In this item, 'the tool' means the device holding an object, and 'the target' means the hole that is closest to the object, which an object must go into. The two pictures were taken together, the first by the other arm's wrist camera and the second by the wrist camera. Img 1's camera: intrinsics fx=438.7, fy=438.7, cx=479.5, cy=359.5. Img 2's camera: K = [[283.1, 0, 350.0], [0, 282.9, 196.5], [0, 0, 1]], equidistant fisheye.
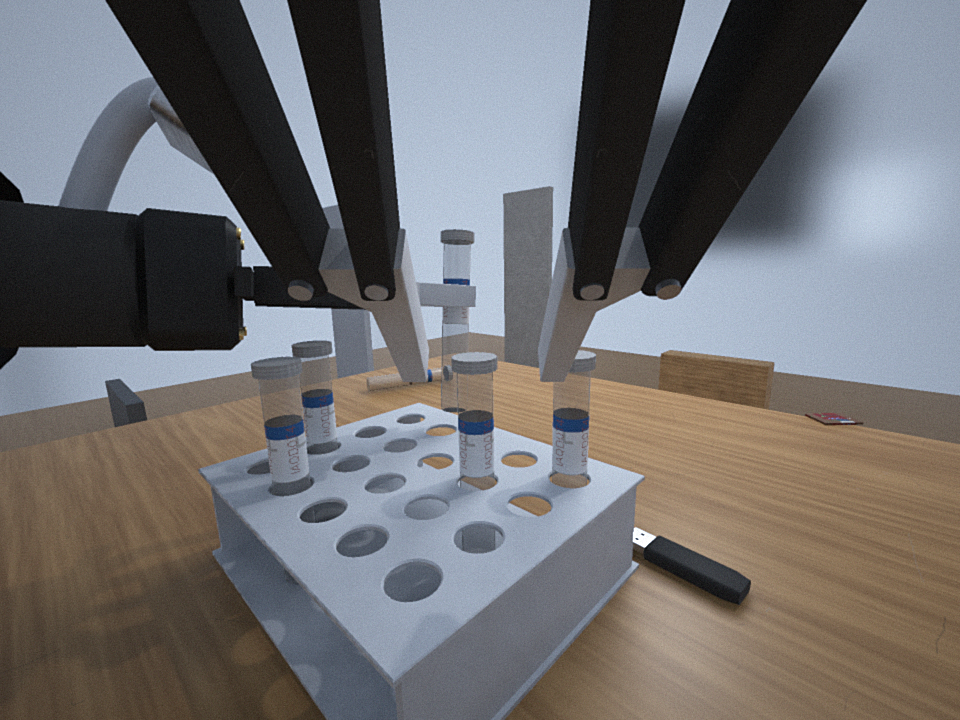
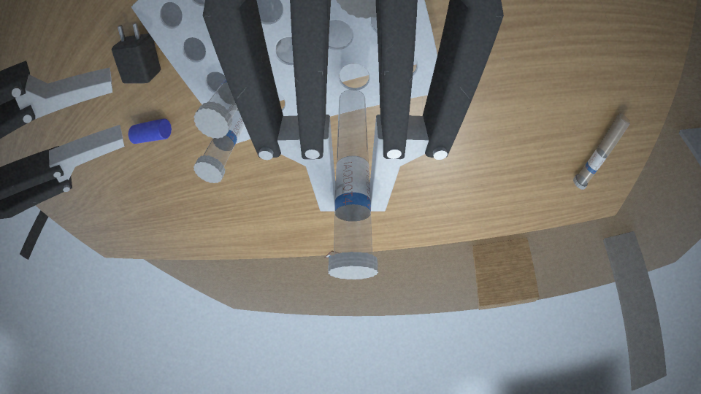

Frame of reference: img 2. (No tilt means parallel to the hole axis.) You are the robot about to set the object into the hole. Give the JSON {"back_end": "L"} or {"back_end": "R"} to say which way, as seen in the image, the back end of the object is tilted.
{"back_end": "R"}
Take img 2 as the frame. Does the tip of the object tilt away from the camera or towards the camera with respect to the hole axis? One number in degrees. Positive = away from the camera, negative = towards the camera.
-4.8
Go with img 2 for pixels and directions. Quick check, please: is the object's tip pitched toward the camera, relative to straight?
Yes
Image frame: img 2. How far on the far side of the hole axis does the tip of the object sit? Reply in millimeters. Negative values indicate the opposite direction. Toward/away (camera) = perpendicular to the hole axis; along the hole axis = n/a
8.4
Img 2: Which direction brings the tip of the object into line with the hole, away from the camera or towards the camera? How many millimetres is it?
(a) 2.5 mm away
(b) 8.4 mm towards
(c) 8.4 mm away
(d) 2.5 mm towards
b
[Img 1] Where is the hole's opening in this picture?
[440, 429]
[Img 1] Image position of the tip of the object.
[453, 409]
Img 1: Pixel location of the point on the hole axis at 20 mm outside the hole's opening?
[439, 396]
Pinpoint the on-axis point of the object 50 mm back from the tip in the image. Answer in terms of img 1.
[455, 323]
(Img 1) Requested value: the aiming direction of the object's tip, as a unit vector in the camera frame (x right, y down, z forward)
[-0.03, 0.99, 0.10]
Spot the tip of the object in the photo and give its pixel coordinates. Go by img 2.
[352, 98]
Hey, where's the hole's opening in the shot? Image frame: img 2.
[353, 77]
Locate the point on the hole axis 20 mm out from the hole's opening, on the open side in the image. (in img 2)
[351, 94]
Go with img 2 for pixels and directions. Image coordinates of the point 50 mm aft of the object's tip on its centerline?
[352, 166]
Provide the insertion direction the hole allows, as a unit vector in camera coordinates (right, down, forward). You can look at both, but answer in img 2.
[0.09, -0.80, 0.59]
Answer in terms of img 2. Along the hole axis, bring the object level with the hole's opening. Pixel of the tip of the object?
[353, 89]
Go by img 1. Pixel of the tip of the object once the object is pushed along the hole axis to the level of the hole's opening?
[454, 427]
